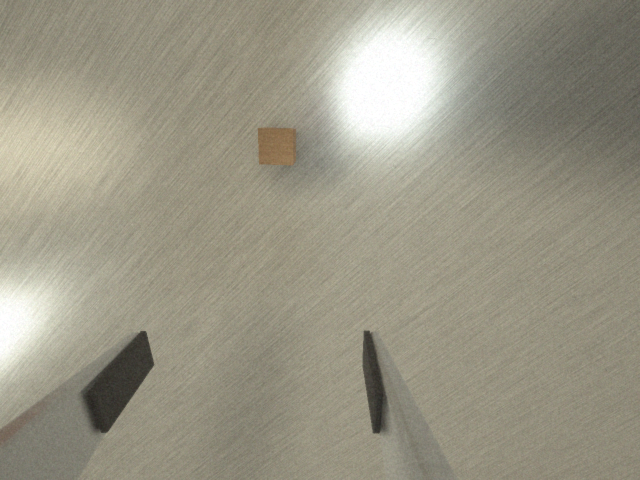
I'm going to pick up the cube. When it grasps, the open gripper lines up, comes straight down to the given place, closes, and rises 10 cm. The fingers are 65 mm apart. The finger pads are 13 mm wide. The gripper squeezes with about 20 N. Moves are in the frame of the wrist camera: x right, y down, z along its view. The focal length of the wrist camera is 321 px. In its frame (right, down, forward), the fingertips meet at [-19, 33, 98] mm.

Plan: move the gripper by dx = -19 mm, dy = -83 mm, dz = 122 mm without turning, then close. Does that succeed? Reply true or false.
false

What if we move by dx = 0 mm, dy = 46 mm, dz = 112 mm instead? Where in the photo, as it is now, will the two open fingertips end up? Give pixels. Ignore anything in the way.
[241, 360] and [339, 360]

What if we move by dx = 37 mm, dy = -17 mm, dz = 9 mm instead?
[276, 287] and [471, 286]

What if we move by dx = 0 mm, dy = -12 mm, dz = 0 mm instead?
[151, 308] and [362, 307]

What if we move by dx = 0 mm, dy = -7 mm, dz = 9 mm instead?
[164, 316] and [359, 315]

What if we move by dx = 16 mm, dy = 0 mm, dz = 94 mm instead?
[260, 295] and [368, 294]

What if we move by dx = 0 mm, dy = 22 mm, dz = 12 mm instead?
[168, 399] and [358, 399]

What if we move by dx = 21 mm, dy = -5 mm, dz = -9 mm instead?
[210, 339] and [444, 338]
